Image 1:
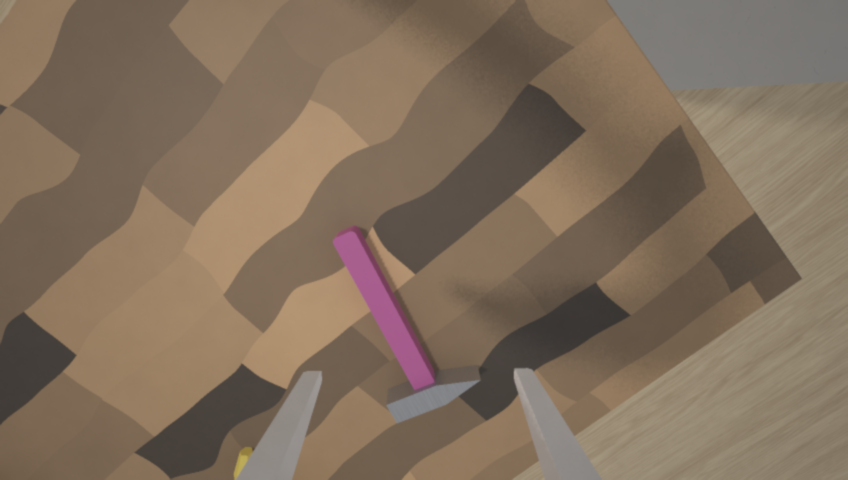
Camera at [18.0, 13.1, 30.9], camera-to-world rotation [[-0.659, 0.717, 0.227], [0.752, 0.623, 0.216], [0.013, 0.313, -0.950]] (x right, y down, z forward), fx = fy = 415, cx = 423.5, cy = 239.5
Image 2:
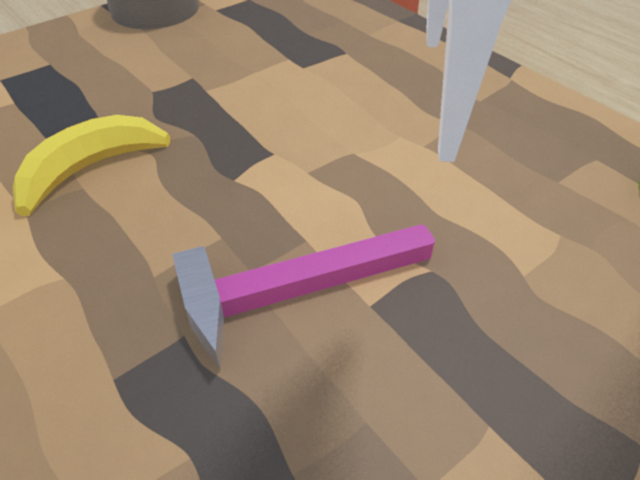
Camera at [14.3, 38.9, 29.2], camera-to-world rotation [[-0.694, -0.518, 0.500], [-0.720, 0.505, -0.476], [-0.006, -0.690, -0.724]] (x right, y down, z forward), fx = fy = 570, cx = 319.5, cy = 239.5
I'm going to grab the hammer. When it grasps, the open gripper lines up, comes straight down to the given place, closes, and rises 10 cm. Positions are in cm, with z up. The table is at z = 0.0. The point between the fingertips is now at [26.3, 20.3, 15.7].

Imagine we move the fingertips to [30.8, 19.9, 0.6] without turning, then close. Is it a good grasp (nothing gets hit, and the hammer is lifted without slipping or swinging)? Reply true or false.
false
